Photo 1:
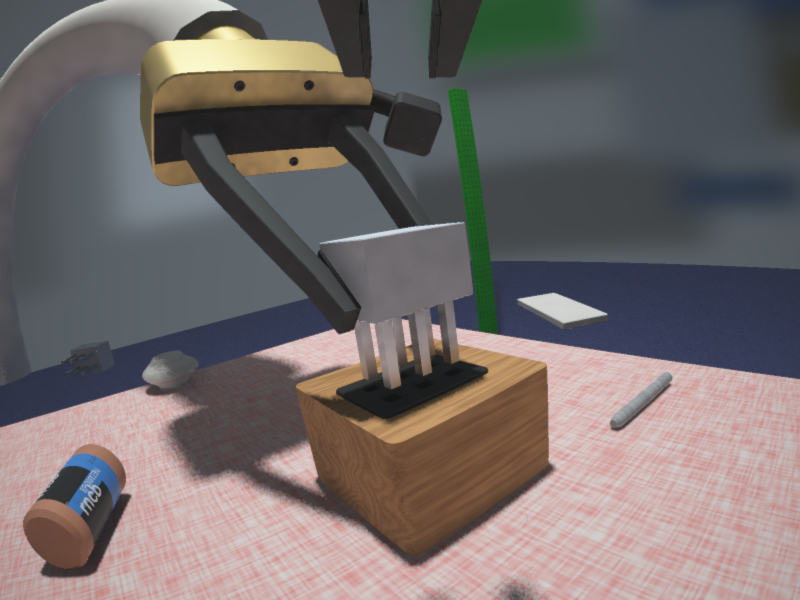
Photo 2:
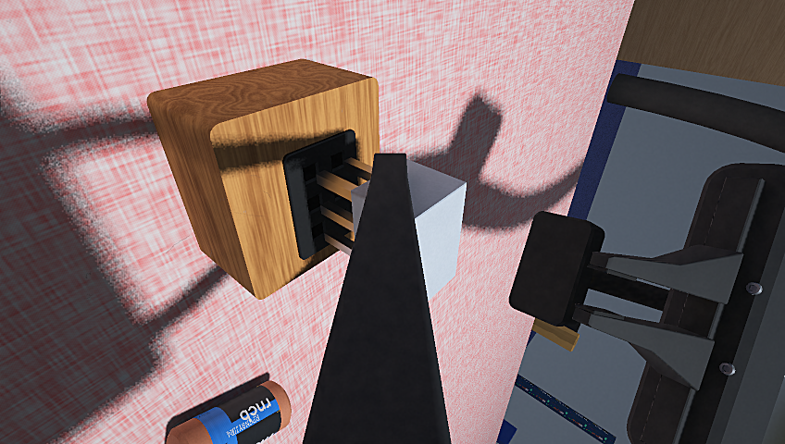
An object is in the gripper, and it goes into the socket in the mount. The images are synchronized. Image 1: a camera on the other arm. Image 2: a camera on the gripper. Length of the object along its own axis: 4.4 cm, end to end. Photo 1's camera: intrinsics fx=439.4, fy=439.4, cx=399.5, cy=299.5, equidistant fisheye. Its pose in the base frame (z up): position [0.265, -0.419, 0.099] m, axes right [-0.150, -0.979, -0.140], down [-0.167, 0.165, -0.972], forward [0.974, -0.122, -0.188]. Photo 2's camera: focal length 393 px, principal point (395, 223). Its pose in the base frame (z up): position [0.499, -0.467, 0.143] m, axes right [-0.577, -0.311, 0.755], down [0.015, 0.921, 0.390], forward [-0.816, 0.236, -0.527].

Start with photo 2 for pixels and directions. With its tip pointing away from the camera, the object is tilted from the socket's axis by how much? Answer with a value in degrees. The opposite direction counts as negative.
0
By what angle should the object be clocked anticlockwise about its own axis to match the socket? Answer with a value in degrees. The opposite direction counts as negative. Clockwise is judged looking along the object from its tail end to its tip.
-1
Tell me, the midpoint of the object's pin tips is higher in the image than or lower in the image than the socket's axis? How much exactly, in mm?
0.6 mm higher
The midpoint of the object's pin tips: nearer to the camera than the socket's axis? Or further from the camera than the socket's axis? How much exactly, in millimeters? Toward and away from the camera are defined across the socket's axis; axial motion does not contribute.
0.8 mm further
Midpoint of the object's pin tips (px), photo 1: (411, 369)
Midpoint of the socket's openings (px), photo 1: (411, 379)
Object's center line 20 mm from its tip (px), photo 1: (403, 308)
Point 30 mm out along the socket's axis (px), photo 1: (398, 288)
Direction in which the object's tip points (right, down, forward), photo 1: [0.14, 0.97, 0.19]
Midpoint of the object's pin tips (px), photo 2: (337, 200)
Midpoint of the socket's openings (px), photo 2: (328, 196)
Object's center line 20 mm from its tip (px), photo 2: (378, 221)
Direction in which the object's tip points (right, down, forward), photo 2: [-0.76, -0.39, 0.53]
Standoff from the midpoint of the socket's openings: 3.8 mm
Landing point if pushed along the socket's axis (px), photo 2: (330, 196)
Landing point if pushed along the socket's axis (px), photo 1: (413, 380)
